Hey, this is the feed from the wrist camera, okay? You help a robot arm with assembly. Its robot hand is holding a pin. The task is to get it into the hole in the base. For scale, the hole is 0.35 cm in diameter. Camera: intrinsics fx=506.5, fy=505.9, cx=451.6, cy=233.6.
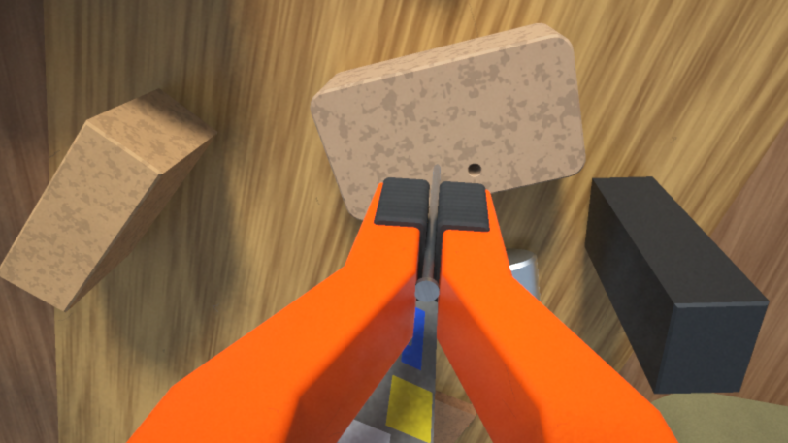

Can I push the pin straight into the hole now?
Not yet. Shift the pin 10 mm right and 3 mm to the far side. Then slide it straight in.
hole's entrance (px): [474, 170]
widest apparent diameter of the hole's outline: 13 px
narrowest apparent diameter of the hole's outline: 12 px
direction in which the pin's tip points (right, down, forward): [0.00, -0.48, 0.88]
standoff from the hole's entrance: 2 mm
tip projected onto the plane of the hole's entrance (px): [437, 162]
